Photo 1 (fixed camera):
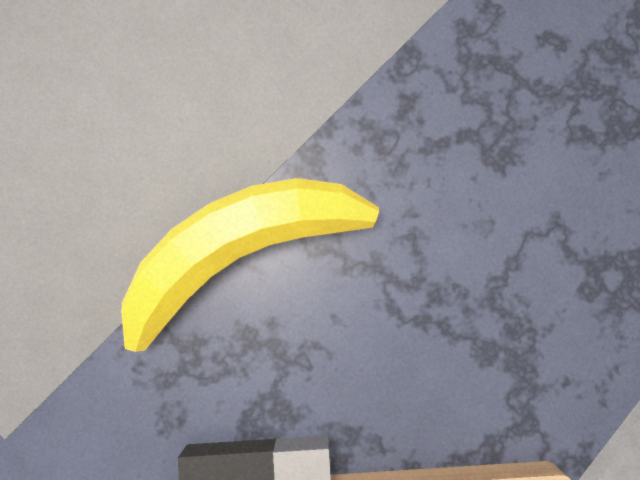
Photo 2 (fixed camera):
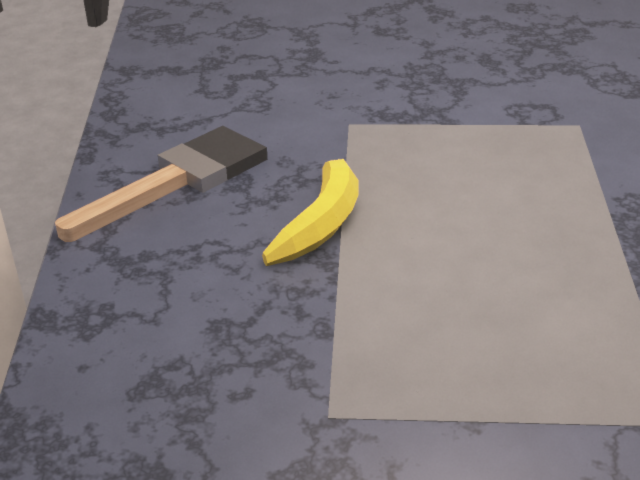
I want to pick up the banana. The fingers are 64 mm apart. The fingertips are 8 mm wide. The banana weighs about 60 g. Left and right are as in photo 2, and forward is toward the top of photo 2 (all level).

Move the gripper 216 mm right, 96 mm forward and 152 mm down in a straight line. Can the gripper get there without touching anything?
Yes
